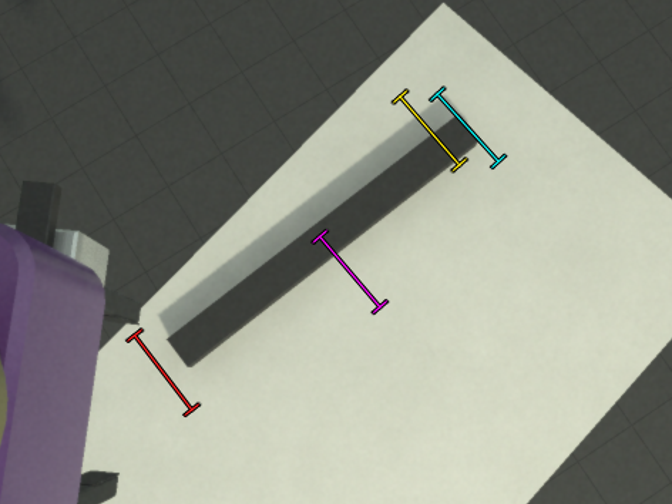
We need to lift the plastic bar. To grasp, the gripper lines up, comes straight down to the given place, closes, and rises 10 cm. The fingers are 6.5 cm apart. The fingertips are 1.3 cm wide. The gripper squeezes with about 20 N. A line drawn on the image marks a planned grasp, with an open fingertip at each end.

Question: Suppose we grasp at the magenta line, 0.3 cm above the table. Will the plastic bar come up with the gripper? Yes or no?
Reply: No
